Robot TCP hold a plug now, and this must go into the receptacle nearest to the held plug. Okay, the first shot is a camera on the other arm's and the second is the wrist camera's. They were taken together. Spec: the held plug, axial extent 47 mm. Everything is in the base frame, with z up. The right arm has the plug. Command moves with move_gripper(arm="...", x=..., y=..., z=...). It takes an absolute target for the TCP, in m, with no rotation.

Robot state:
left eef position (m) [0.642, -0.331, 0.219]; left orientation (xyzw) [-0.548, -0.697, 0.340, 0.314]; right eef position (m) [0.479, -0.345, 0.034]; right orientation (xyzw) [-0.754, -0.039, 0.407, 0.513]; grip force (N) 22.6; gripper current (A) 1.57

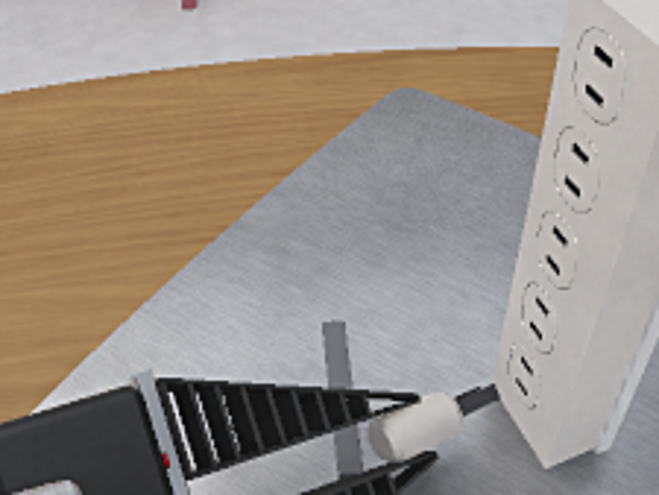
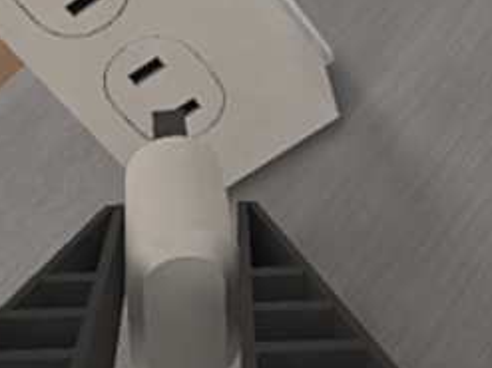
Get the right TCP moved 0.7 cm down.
move_gripper(arm="right", x=0.479, y=-0.345, z=0.027)
